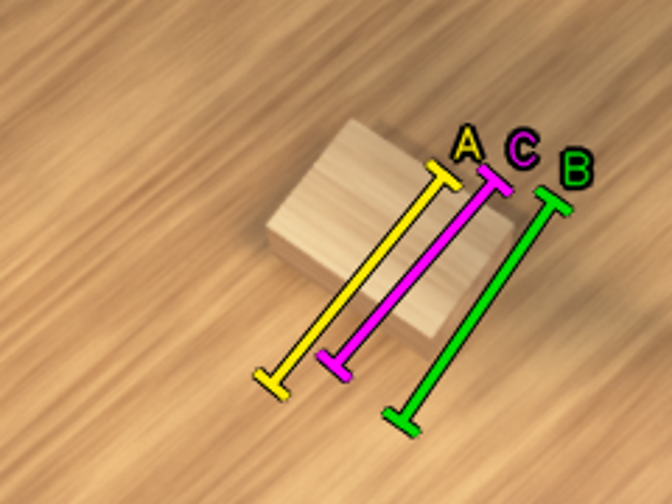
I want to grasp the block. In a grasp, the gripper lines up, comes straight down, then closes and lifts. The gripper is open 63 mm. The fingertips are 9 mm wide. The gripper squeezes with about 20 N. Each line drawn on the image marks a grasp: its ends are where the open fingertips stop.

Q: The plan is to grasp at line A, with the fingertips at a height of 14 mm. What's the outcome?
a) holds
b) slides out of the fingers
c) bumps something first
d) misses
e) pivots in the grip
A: a
